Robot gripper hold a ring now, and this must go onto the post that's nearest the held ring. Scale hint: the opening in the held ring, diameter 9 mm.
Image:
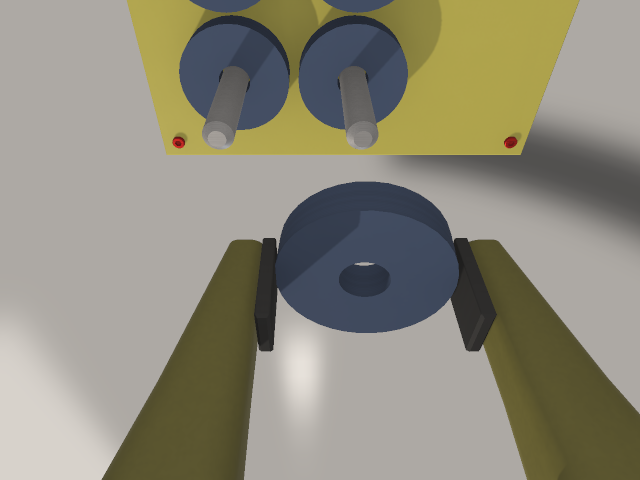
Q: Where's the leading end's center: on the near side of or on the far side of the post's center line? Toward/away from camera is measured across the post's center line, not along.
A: far side

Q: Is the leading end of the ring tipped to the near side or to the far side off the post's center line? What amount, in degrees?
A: 1° to the far side

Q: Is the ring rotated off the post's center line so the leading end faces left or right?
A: right

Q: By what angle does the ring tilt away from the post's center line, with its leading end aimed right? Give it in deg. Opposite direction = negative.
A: 4
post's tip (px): (363, 139)
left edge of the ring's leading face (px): (282, 256)
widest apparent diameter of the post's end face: 19 px
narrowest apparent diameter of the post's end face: 16 px
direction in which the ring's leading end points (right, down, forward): [0.08, -0.67, 0.74]
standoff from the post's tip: 3.21 cm
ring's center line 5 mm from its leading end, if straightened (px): (366, 268)
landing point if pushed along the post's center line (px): (351, 155)
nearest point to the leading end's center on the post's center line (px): (379, 231)
